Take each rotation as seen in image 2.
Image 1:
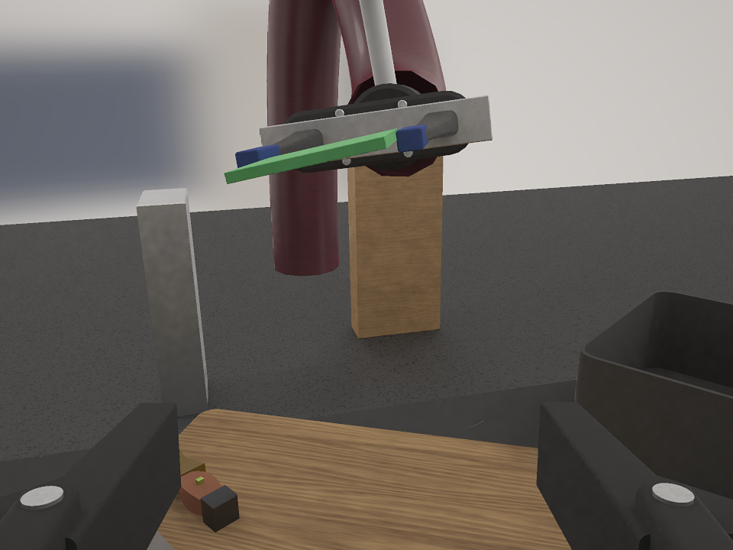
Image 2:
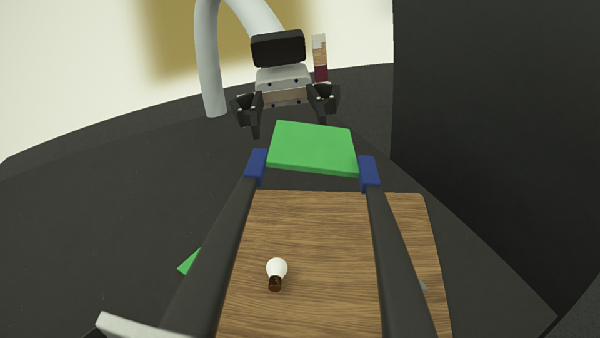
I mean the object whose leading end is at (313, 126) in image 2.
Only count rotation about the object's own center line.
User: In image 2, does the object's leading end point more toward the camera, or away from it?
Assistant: Away
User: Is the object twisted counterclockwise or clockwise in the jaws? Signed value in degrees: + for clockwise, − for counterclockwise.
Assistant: +5
